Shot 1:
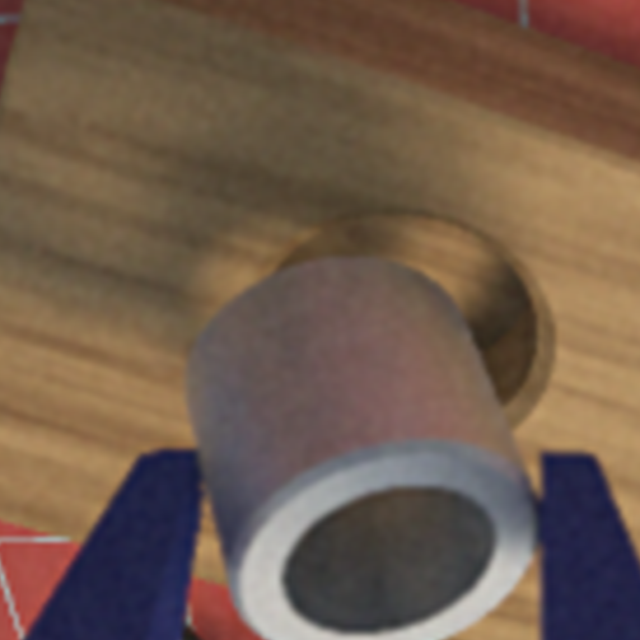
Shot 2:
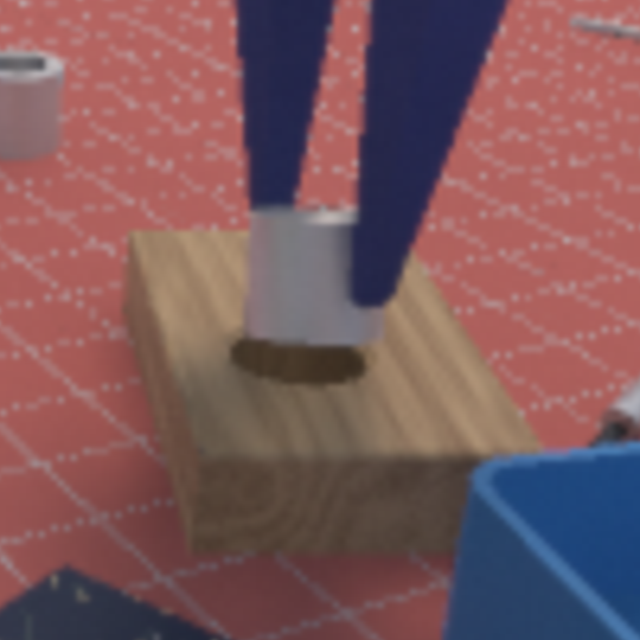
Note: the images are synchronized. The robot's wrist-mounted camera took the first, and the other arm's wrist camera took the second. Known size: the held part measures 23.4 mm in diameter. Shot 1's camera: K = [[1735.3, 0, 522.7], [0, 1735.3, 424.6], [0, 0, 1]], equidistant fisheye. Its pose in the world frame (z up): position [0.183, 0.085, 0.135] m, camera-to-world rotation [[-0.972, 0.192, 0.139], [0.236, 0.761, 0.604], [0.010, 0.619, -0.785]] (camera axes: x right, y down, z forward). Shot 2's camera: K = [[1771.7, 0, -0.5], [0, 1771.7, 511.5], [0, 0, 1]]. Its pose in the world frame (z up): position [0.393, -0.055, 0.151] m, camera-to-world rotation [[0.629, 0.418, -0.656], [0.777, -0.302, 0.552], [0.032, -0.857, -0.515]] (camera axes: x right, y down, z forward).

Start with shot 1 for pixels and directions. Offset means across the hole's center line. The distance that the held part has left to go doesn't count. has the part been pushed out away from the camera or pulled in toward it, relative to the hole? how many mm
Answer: pulled in toward the camera, 0.8 mm
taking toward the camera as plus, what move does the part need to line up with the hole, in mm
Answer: -0.8 mm
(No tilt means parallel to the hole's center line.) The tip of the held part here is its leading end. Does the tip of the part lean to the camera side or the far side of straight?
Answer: It leans to the camera side, by 5°.
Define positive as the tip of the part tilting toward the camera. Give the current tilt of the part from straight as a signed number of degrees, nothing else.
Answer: 5
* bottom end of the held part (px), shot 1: (327, 371)
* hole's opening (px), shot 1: (396, 345)
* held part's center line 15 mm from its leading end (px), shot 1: (371, 505)
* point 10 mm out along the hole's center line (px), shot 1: (390, 420)
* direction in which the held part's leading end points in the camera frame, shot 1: [-0.29, -0.68, 0.67]
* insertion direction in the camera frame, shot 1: [-0.01, -0.62, 0.78]
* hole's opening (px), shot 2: (299, 351)
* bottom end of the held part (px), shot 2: (312, 335)
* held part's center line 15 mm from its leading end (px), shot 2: (317, 246)
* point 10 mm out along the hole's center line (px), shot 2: (306, 298)
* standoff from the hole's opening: 5.5 mm
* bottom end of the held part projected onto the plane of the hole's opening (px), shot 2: (308, 364)
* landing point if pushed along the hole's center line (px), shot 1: (333, 331)
